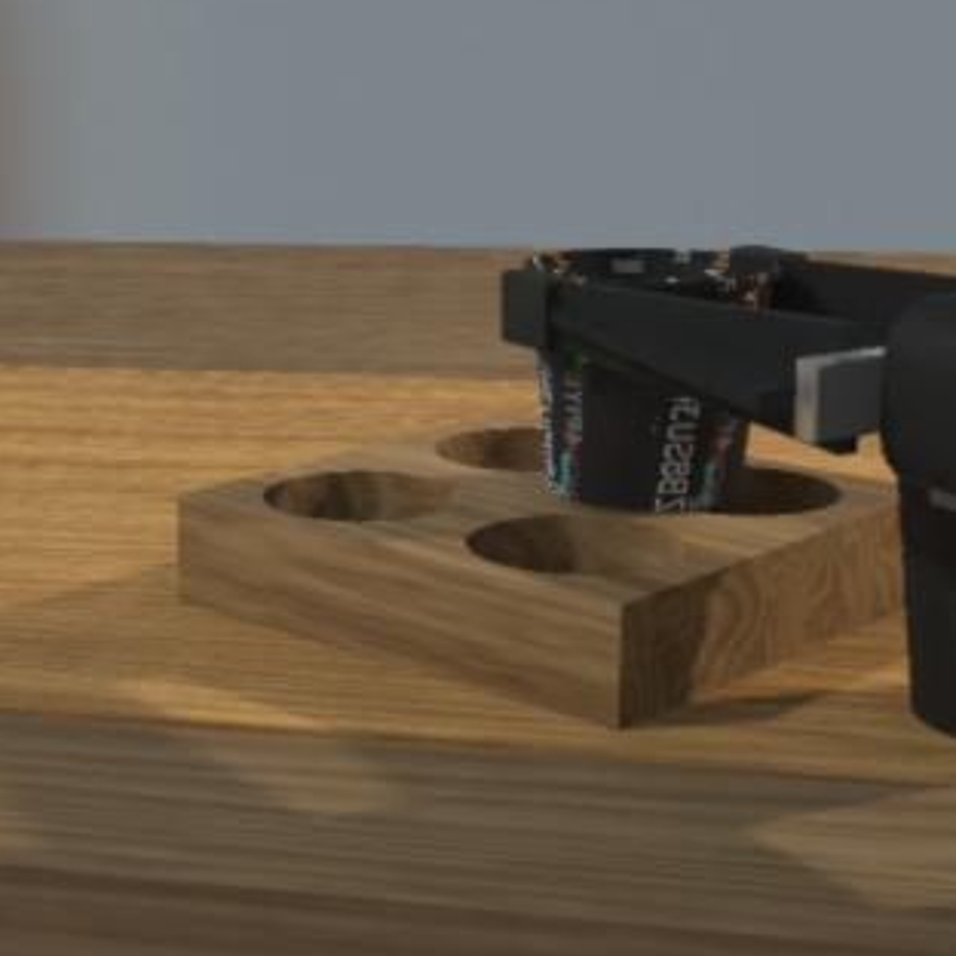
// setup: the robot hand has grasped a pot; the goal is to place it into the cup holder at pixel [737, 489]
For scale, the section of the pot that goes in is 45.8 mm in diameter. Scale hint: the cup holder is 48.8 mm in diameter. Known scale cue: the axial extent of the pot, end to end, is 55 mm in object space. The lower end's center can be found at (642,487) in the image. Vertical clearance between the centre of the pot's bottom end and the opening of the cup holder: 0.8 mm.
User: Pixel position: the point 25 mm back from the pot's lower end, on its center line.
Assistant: (646,386)

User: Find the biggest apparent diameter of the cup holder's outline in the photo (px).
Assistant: 207

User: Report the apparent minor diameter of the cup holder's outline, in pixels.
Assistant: 50

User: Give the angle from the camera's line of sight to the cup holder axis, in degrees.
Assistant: 76

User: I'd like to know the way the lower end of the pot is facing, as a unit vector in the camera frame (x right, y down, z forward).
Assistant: [0.01, 0.98, 0.20]

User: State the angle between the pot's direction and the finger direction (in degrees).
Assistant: 91

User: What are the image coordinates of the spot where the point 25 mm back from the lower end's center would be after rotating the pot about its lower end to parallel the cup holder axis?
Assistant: (645,387)

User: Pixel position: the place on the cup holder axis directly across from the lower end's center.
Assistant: (737,486)

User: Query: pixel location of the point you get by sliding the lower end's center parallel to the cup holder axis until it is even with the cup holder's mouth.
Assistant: (642,491)

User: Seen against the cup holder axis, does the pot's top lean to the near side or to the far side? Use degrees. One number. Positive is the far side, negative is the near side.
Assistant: +1

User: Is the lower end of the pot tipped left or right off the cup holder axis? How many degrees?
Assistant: 1° left

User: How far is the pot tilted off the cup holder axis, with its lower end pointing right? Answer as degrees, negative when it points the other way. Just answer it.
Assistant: -1
